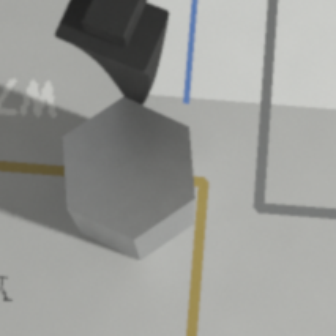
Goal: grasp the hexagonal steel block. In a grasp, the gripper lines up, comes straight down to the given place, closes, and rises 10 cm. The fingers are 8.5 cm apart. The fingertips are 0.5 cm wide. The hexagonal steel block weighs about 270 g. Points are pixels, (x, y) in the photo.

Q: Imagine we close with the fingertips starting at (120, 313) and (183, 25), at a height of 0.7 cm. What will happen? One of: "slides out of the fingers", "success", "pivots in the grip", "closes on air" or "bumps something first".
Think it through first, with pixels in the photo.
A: Way in: clear.
The fingers overlap it by 3.1 cm from their tips.
Width at the pads: 3.3 cm
Once gripped, the pads press on it about 10° from head-on.
Weight: about 270 g
Center of mass: (132, 183), 0.4 cm horizontally from the middle of where it's gripped
The pads can hold that.
Answer: success
